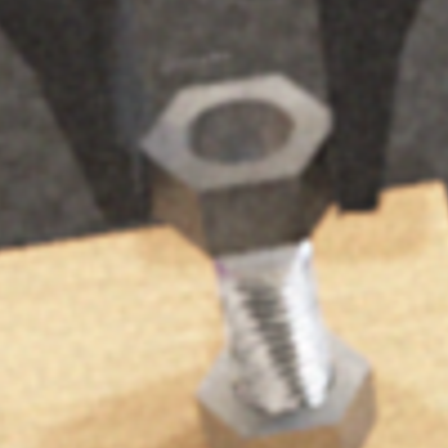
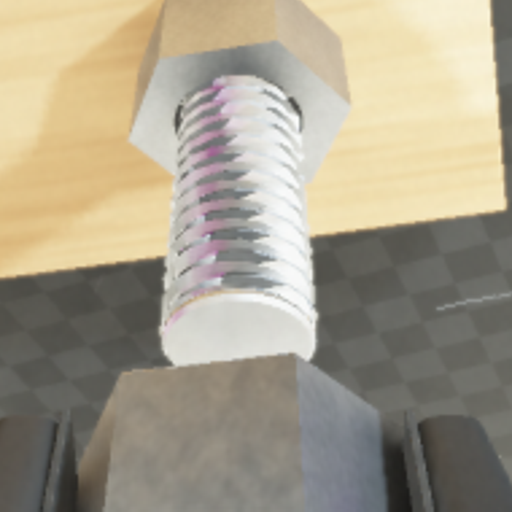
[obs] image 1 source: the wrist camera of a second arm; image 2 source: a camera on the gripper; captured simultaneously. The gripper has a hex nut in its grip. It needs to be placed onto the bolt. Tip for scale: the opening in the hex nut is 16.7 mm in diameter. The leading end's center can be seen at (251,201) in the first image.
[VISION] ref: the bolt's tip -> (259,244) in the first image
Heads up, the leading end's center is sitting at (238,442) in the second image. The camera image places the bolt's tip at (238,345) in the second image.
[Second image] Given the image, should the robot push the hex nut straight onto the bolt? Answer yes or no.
Yes. It's lined up and straight, so guide it straight on.
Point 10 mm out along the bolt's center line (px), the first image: (250,194)
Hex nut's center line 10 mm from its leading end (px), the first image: (242,150)
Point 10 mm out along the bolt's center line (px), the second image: (239,457)
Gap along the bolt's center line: 8.7 mm
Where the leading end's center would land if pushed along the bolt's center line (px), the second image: (238,346)
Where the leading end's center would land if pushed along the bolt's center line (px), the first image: (259,244)
